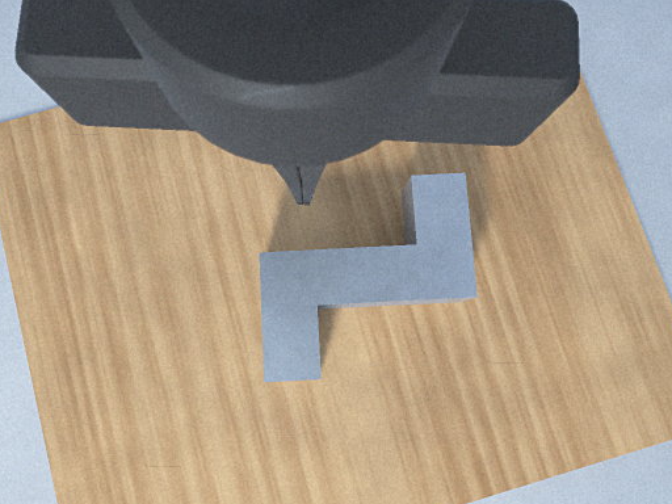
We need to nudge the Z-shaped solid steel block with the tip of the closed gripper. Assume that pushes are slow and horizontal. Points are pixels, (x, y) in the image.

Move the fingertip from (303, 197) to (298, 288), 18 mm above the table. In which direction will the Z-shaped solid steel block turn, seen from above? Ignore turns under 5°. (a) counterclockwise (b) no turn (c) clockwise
a
